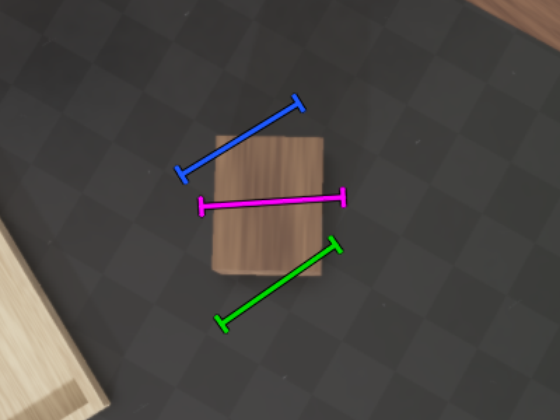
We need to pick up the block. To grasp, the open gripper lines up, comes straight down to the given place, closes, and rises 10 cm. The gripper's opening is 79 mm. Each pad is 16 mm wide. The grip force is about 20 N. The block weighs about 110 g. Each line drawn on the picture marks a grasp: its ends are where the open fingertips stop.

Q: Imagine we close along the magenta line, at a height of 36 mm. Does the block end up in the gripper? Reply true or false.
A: true
